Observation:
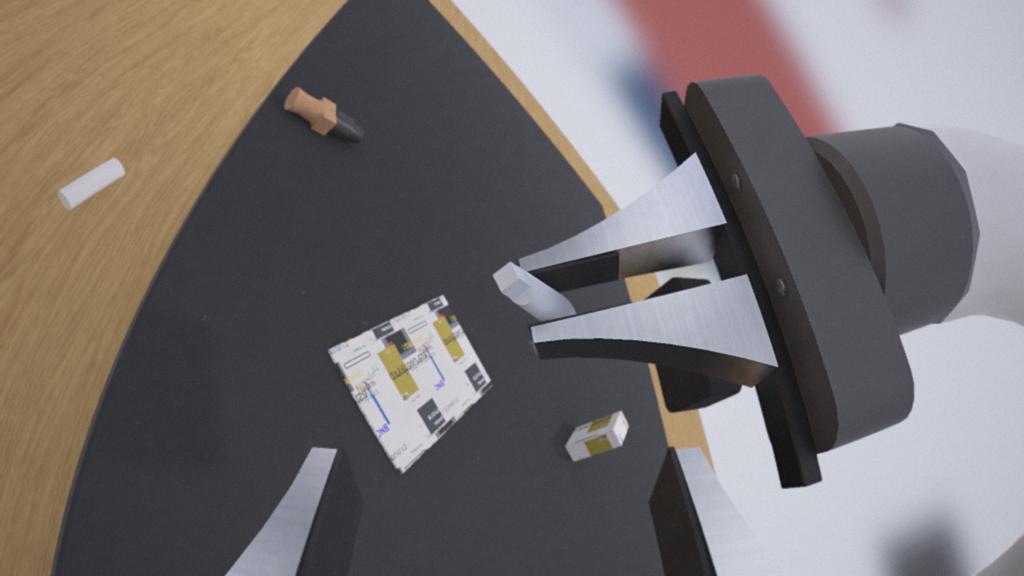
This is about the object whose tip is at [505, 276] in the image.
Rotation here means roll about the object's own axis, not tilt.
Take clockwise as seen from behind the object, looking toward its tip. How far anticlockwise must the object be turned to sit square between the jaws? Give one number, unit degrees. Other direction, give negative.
+17
